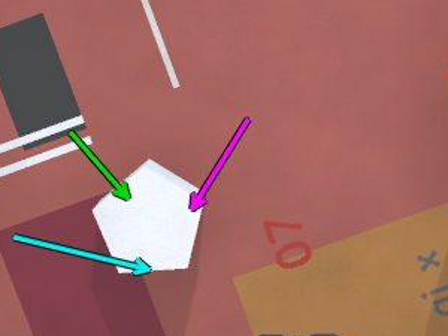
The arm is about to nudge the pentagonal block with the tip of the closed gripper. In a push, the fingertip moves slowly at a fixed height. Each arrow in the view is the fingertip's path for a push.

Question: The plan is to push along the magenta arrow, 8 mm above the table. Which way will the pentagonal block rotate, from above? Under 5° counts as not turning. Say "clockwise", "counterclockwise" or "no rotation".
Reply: clockwise
